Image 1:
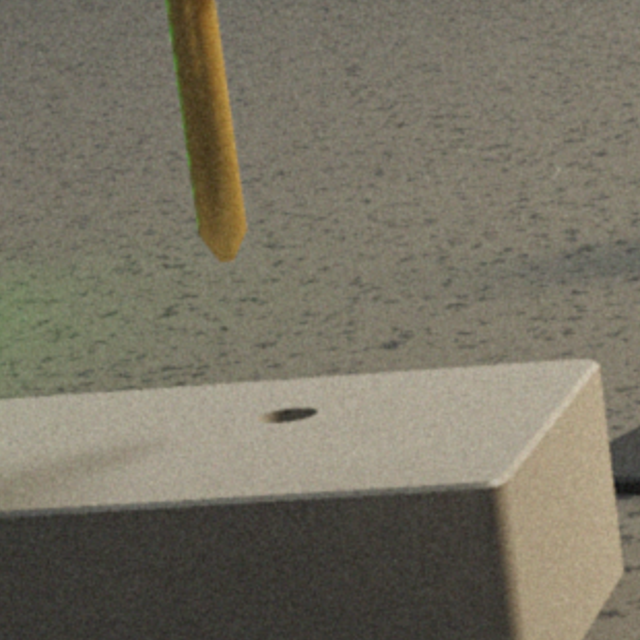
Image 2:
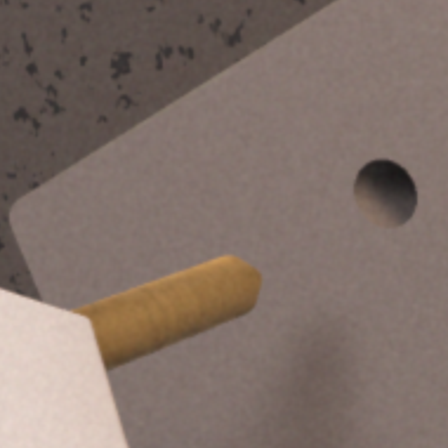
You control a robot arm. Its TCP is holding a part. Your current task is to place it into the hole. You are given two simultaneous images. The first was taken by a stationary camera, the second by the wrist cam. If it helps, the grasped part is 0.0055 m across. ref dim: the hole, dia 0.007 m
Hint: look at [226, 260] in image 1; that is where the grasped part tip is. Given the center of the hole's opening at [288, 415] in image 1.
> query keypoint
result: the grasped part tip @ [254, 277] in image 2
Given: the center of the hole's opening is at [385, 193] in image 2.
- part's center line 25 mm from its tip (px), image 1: [196, 43]
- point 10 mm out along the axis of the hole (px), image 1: [276, 331]
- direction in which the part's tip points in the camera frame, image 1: [0.13, 0.97, 0.22]
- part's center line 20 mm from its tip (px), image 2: [109, 333]
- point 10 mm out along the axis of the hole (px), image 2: [328, 213]
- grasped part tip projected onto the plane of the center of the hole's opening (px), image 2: [367, 233]
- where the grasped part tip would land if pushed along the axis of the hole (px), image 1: [249, 423]

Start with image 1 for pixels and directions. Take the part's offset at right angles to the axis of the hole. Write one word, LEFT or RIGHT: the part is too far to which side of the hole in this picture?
LEFT

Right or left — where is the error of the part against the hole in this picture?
Left

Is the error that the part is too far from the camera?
No

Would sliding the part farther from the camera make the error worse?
No
